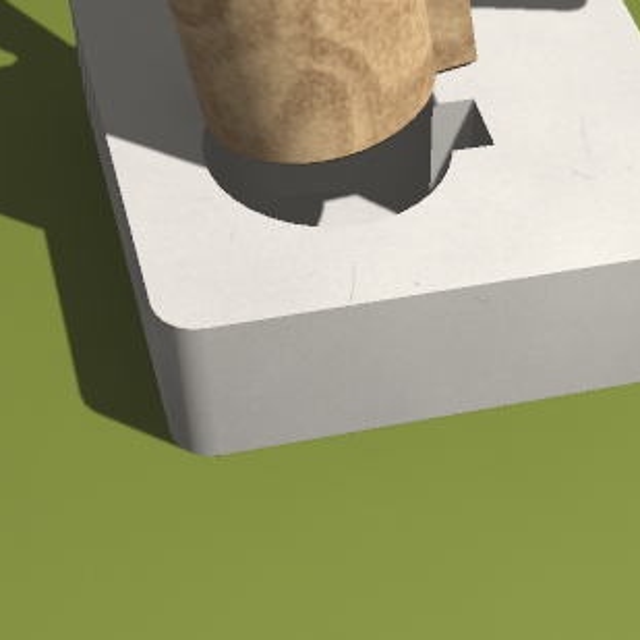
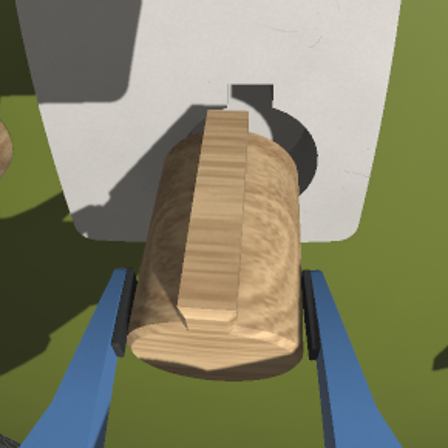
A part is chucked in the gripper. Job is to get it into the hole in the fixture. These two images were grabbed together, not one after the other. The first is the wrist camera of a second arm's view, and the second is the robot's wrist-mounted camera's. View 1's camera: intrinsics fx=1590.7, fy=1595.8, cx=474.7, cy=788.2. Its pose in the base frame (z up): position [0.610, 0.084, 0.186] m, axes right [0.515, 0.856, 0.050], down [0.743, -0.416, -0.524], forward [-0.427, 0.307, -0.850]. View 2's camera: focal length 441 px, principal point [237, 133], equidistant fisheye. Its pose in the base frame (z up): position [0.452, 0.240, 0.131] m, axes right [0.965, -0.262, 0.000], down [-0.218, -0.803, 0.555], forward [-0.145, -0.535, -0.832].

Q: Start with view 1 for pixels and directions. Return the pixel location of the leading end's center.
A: [320, 93]
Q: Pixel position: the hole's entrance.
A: [327, 143]
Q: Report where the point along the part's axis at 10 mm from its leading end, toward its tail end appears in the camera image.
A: [305, 27]
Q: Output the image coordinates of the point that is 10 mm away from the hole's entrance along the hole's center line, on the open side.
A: [325, 78]
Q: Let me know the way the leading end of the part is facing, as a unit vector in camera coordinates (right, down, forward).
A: [0.12, 0.53, 0.84]
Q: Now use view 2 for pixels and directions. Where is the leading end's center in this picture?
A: [230, 175]
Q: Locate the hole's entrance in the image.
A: [249, 164]
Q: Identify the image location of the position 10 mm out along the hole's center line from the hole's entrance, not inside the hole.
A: [250, 190]
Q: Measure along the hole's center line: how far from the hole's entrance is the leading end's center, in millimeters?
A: 4.4 mm
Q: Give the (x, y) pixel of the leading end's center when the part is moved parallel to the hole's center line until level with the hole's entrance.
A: [230, 164]
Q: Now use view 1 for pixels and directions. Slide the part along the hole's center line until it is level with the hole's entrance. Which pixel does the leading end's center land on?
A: [321, 121]
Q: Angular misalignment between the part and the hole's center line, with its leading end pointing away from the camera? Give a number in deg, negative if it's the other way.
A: -1
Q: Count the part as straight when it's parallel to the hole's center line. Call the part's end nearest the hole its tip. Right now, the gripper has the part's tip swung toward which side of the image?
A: Right
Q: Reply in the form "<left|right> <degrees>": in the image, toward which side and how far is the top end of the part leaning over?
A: left 10
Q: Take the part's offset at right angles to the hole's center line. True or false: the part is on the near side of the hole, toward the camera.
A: False
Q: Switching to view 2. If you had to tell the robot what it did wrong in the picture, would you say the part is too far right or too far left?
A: I'd say it's too far left.
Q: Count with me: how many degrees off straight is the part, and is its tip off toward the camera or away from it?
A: 9 degrees, toward the camera.
